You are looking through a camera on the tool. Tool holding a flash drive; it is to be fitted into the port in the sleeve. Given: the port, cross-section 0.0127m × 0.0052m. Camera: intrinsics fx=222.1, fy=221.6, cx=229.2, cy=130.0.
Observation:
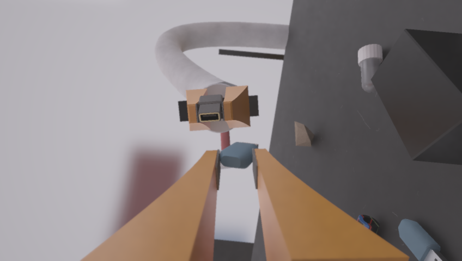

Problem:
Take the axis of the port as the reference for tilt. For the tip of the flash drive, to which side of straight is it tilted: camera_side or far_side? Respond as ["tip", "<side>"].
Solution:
["tip", "far_side"]

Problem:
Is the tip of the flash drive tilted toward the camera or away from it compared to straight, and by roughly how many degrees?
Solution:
Away from the camera, 25°

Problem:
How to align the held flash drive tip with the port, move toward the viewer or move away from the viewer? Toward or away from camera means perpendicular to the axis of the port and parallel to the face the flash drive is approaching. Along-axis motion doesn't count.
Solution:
toward

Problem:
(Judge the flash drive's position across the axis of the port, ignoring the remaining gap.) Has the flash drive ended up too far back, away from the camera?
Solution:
Yes

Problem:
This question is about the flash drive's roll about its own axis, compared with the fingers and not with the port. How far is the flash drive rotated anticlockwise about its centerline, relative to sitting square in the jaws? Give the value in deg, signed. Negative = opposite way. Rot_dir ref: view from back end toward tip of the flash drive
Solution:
-4

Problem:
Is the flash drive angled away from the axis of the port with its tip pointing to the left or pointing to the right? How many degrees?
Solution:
right, 21 deg

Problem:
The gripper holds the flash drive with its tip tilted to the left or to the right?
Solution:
The tip is tilted to the right.

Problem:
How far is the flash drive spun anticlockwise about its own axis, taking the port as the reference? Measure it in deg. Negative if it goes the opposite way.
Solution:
-2

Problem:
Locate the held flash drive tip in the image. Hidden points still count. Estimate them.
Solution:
(250, 146)

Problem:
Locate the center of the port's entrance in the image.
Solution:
(209, 117)

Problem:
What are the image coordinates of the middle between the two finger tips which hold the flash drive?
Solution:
(236, 159)

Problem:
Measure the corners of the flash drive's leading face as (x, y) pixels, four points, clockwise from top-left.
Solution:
(242, 142), (258, 144), (258, 150), (241, 148)

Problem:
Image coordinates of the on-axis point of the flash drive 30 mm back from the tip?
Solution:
(236, 157)

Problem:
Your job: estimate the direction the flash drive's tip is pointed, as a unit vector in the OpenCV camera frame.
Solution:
[0.35, -0.15, 0.92]

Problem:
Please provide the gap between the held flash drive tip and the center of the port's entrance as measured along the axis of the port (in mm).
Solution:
13 mm

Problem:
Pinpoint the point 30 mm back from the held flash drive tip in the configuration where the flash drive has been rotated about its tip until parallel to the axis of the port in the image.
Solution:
(254, 177)

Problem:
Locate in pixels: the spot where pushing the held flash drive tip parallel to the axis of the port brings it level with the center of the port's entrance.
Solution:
(248, 135)
